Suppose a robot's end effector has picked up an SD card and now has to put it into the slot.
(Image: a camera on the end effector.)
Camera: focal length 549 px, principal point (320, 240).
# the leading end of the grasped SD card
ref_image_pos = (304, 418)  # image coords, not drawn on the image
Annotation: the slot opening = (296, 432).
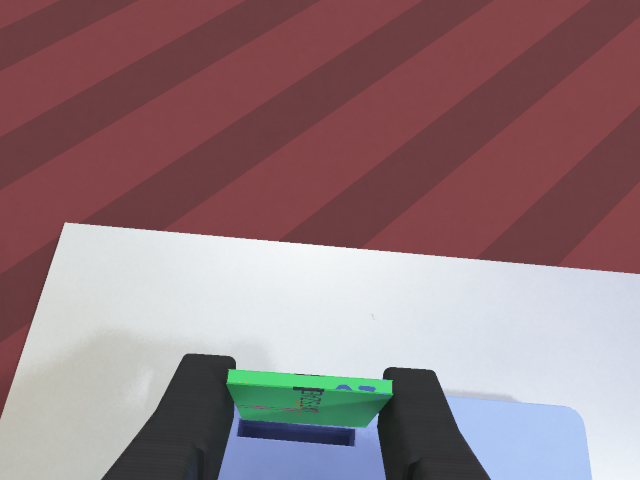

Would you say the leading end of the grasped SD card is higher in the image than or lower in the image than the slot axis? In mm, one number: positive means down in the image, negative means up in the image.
-0.7

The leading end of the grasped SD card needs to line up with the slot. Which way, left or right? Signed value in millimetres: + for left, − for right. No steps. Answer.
+1.3

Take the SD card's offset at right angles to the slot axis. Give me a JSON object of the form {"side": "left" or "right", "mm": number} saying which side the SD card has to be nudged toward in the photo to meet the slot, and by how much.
{"side": "left", "mm": 1.3}

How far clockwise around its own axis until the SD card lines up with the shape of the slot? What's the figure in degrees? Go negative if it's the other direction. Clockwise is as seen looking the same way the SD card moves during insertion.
+1

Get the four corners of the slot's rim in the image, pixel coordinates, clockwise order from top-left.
(239, 418), (355, 428), (354, 446), (236, 436)

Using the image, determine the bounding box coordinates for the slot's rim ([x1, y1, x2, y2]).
[236, 418, 355, 446]

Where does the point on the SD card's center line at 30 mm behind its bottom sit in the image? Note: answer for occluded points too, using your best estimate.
(309, 384)

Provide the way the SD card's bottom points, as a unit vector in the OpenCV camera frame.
[-0.05, 0.45, 0.89]

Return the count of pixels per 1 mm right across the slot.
4.6

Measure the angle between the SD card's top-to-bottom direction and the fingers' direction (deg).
42 degrees

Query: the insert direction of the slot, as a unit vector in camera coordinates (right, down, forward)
[-0.05, 0.45, 0.89]

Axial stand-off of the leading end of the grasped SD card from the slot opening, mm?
Can't tell exactly from nearly end-on: about 6 to 20 mm. A look from the side would settle it.

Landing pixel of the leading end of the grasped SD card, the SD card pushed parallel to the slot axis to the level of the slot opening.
(302, 429)

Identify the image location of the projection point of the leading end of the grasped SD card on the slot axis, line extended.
(297, 422)
